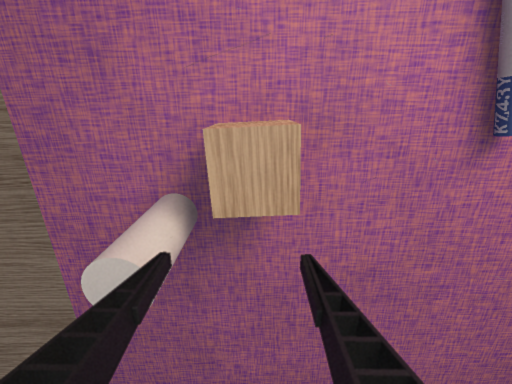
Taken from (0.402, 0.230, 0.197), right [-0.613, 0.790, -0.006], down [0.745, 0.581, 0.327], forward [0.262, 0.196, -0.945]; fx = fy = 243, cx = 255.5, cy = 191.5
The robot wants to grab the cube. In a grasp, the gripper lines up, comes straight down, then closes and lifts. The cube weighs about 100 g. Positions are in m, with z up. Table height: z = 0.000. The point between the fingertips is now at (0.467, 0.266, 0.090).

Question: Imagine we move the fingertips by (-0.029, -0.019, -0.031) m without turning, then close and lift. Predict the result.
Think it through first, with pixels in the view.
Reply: Open fingertips: (186, 177) and (299, 179)
Their height above the table: 0.059 m
Way in: clear.
Between the pads: nothing. They close 0.004 m short of it.
Answer: The fingers miss it, and close on air.

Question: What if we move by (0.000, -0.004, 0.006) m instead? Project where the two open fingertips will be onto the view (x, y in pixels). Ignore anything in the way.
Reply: (161, 262) and (296, 264)

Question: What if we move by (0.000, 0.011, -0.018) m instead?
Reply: (197, 250) and (308, 251)

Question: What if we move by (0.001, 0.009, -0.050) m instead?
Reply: (205, 225) and (297, 227)

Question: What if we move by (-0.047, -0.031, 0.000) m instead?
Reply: (166, 149) and (317, 151)

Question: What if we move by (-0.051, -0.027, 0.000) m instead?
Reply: (180, 148) and (331, 150)

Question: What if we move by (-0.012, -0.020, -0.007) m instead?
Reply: (154, 215) and (283, 216)

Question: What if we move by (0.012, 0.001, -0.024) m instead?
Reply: (175, 249) and (282, 251)
